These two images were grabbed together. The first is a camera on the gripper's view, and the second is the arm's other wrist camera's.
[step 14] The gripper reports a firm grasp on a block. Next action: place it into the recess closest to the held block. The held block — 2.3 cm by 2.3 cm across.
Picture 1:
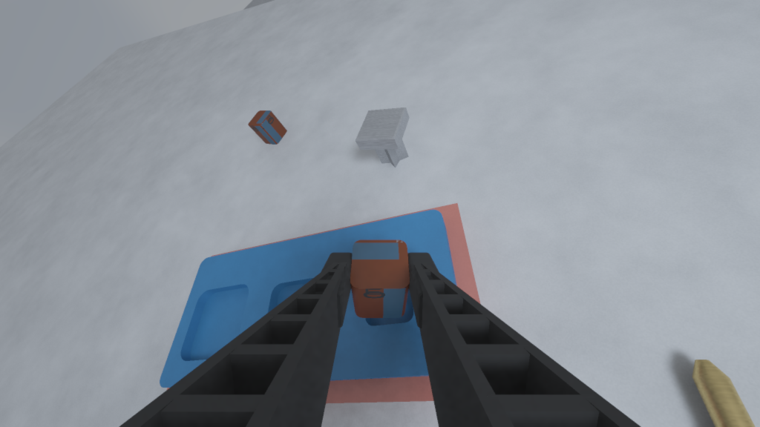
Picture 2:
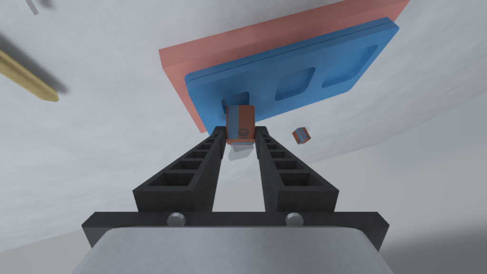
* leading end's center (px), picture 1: (380, 294)
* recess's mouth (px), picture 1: (388, 298)
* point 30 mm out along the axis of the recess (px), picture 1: (365, 279)
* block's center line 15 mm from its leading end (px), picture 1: (380, 278)
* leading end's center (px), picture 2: (240, 110)
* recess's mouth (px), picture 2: (236, 103)
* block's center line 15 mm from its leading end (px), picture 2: (240, 127)
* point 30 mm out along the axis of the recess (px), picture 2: (248, 132)
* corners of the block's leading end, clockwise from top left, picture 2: (226, 105), (255, 105), (253, 115), (228, 115)
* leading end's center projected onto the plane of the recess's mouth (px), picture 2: (237, 103)
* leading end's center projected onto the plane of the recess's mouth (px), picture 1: (385, 298)
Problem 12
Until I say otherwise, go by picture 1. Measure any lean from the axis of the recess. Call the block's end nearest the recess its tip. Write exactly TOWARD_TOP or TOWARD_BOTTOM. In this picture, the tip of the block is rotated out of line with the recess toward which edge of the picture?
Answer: TOWARD_BOTTOM
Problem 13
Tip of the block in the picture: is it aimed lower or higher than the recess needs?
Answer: lower
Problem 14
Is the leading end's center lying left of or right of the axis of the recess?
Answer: left
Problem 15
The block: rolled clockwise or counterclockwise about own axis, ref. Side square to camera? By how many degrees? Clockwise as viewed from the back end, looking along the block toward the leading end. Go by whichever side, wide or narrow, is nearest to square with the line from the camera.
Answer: 0.0 degrees
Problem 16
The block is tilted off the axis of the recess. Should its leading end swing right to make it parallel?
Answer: yes
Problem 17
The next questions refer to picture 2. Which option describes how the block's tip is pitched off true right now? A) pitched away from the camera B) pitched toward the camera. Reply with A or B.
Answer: B
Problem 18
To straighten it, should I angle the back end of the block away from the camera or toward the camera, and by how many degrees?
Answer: Toward the camera, 7.2 degrees
